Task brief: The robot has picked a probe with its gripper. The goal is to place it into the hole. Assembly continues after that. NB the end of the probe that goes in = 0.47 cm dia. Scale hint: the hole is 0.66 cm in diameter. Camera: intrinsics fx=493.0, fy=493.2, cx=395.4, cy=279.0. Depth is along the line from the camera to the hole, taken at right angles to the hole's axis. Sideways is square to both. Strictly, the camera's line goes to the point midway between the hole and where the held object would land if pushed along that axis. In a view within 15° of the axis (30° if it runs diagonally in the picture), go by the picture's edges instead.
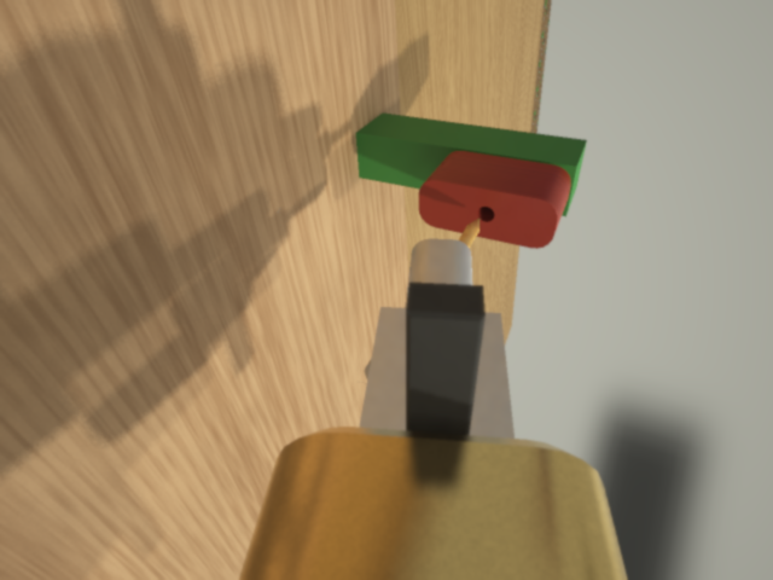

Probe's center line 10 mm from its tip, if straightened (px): [470, 232]
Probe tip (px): [478, 219]
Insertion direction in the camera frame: [0.42, -0.57, 0.71]

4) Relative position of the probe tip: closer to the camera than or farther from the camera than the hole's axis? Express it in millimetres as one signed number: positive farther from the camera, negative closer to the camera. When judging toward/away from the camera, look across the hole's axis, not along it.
1
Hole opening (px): [485, 214]
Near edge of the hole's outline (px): [489, 207]
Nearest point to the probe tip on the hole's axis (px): [482, 219]
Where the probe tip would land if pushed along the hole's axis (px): [482, 213]
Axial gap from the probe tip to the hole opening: 4 mm

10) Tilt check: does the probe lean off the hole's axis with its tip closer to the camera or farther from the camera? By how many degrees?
Closer, 2°
